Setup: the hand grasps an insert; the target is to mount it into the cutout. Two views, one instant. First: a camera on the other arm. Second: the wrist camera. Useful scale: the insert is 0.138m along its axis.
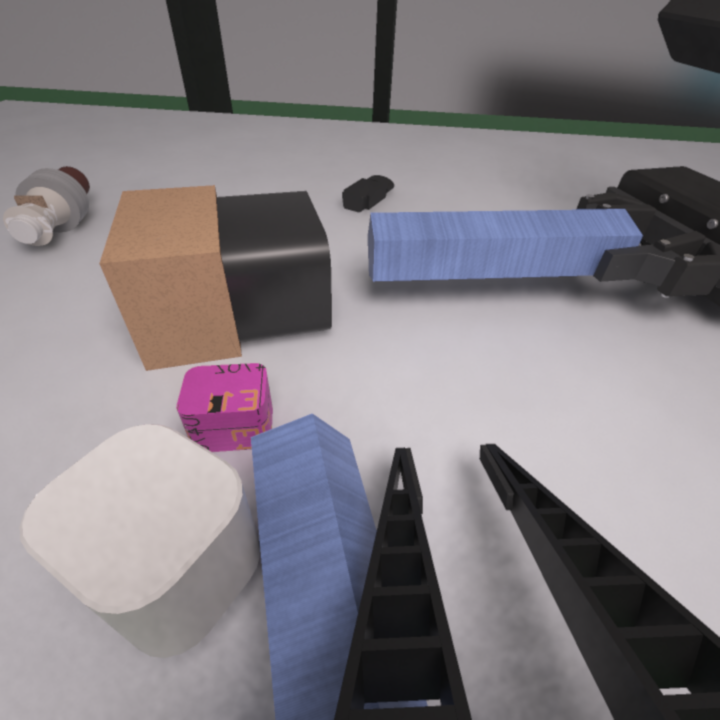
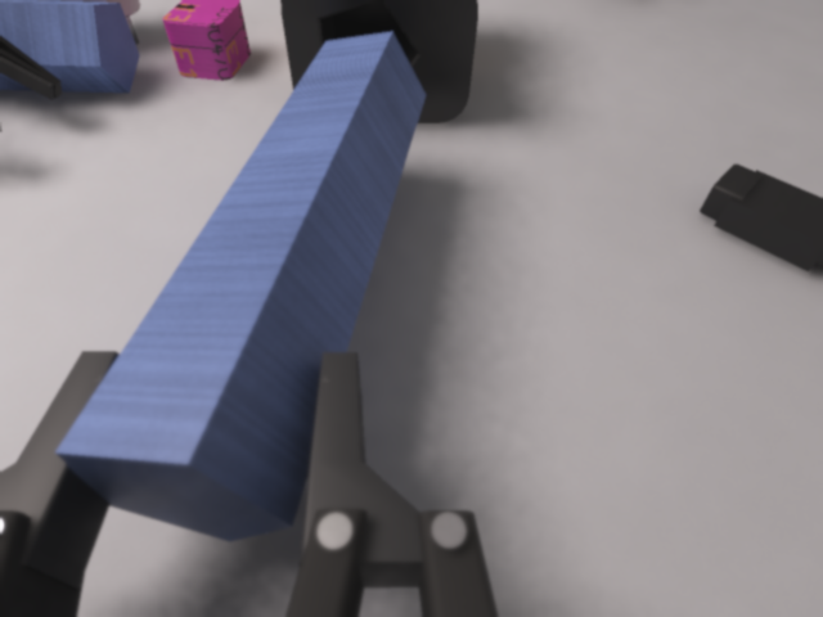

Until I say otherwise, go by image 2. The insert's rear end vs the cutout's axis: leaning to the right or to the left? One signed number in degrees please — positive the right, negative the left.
-10

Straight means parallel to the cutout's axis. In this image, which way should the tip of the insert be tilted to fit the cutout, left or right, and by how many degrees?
Left, 10 degrees

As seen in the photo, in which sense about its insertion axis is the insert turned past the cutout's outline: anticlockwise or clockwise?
clockwise

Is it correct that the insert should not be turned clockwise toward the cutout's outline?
Yes

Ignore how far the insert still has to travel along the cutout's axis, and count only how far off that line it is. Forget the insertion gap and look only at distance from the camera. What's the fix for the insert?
Move it away from the camera.

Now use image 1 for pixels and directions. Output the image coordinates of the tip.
(370, 249)

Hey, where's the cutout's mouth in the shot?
(319, 263)

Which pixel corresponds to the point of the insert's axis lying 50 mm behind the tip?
(463, 247)

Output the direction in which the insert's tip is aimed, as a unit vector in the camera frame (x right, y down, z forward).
[-1.00, 0.04, -0.08]

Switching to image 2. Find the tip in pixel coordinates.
(370, 84)

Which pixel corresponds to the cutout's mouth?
(365, 54)

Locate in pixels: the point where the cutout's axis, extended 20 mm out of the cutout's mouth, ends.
(362, 80)

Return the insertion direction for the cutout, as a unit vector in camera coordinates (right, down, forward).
[-0.01, -0.77, 0.64]

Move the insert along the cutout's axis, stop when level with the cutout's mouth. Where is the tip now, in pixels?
(373, 45)

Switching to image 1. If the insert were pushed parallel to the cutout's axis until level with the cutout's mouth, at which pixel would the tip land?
(318, 255)

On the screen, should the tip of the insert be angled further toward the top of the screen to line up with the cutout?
No

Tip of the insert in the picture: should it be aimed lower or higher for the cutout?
lower
